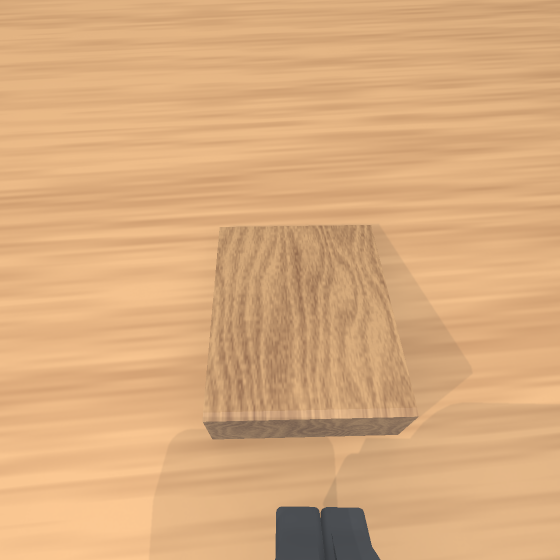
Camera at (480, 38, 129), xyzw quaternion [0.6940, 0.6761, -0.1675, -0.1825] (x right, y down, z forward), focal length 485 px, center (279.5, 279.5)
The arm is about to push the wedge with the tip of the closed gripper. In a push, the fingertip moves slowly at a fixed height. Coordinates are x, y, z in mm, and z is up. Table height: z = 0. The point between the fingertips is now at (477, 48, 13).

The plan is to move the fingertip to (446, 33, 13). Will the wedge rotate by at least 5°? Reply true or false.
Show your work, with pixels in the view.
The push goes from (319, 524) to (246, 384).
In the view, it goes mostly up.
The center of mass is at (302, 339). Projected to the push's height, it's at (303, 330).
The push's line passes left of the center of mass.
Pushing up, left of the center of mass, turns it clockwise.
Answer: true
